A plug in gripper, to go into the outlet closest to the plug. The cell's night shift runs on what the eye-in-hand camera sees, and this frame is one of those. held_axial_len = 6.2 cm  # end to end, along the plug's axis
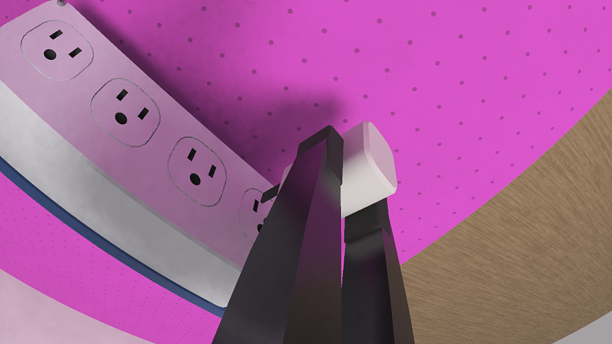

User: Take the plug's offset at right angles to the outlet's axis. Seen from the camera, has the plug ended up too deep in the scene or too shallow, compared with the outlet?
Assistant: Too shallow
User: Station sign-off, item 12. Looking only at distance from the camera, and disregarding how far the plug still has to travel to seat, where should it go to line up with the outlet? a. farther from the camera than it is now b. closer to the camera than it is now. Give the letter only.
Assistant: a
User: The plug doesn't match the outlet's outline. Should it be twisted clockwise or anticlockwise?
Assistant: anticlockwise
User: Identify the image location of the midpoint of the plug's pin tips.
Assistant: (268, 214)
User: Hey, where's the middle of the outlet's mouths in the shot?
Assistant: (263, 220)
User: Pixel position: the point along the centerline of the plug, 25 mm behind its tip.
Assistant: (309, 192)
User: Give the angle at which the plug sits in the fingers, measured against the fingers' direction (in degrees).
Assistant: 89
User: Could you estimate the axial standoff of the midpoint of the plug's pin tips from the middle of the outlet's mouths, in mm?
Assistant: 9.1
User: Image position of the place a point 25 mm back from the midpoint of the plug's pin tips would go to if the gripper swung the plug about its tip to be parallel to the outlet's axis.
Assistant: (309, 192)
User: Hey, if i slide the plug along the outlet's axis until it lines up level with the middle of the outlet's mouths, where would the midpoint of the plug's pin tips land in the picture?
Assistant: (255, 221)
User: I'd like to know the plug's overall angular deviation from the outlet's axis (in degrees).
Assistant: 0
